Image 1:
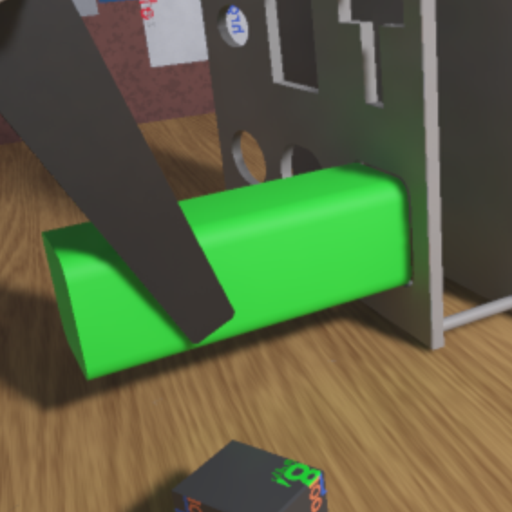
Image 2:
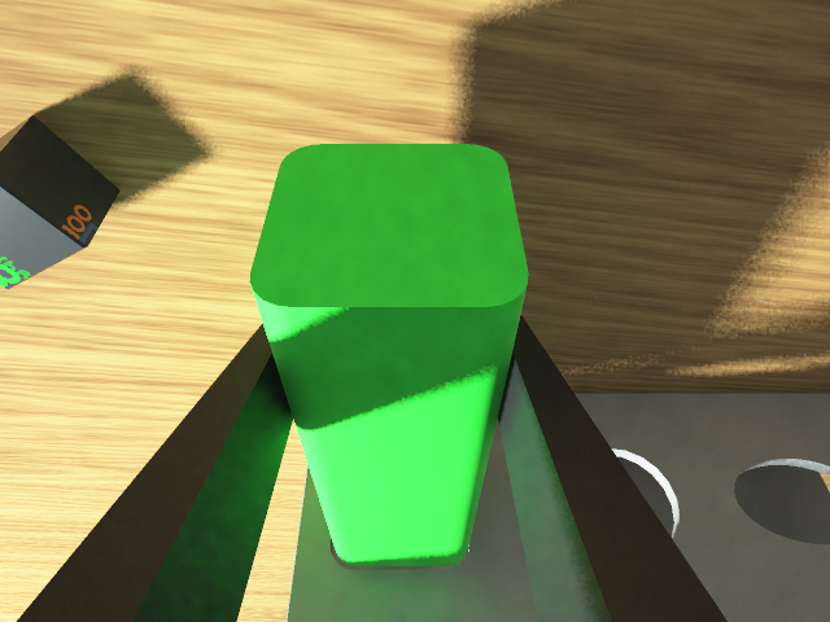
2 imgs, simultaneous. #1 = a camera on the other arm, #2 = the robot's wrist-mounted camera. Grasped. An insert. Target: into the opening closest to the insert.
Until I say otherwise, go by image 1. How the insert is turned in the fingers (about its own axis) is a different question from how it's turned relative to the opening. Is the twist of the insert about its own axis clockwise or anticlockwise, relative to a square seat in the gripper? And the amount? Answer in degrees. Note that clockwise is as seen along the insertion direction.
0°

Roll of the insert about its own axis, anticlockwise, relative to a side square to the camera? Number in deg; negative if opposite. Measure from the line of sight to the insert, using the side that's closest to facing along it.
-22

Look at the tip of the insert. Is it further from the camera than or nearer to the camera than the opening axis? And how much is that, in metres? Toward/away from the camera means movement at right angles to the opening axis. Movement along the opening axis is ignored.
0.000 m

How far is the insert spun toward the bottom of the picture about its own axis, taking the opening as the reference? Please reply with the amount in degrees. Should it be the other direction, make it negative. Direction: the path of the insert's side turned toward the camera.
0
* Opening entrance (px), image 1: [380, 222]
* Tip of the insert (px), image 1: [379, 222]
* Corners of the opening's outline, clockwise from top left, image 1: [349, 156], [410, 179], [414, 292], [356, 258]
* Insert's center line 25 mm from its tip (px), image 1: [321, 237]
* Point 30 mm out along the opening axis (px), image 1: [310, 240]
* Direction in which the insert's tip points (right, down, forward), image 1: [0.88, -0.25, 0.40]
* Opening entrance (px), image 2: [400, 498]
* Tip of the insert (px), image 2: [402, 498]
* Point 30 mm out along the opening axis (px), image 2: [399, 457]
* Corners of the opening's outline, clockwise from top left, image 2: [340, 438], [463, 438], [471, 569], [327, 569]
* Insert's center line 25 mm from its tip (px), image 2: [401, 464]
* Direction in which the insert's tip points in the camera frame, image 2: [0.00, 0.67, 0.75]
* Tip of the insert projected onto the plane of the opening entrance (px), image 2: [402, 498]
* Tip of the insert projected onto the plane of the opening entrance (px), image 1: [380, 222]
